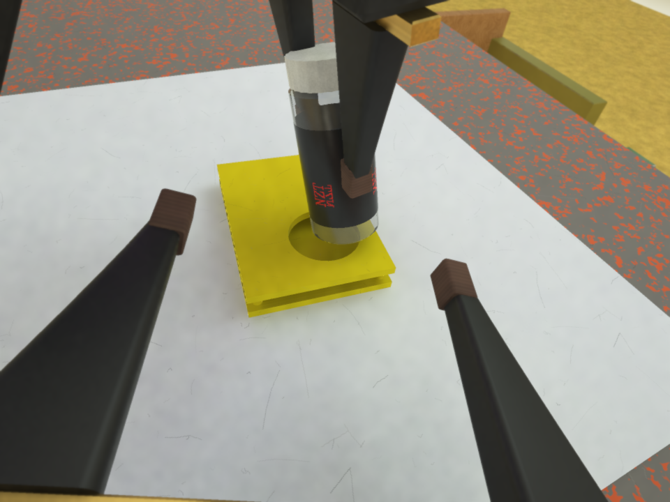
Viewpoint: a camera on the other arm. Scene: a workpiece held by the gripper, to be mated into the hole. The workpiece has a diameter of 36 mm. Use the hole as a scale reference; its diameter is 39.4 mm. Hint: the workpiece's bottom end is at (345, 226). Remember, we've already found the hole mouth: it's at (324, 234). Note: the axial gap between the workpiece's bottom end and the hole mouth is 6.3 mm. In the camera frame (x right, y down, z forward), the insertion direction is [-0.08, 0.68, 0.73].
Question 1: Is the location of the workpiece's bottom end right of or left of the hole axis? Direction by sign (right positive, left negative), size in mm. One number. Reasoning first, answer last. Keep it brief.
Bottom at (345, 226), hole at (324, 234)
Gap along the axis ≈ 6.3 mm
Pushed straight in, it lands at (344, 235)
Its miss has a component of 20.3 px right
Scale that way ≈ 1.83 px/mm
Offset = 20.3 / 1.83 = 11.1 mm
So: 11.1
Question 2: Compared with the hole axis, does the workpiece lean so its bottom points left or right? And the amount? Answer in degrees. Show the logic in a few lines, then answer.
Bottom at (345, 226)
50 mm back along its center line: (335, 137)
If it were straight, that would be at (356, 146)
The difference has a component of 21.6 px left
At about 2.18 px/mm, that's 21.6 / 2.18 = 9.9 mm
Its top leans asin(9.9 / 50) = 11° that way, so its bottom points right
So: Right, 11 deg
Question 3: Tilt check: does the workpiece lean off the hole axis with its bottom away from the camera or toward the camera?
Toward
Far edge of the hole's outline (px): (327, 210)
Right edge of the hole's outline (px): (360, 237)
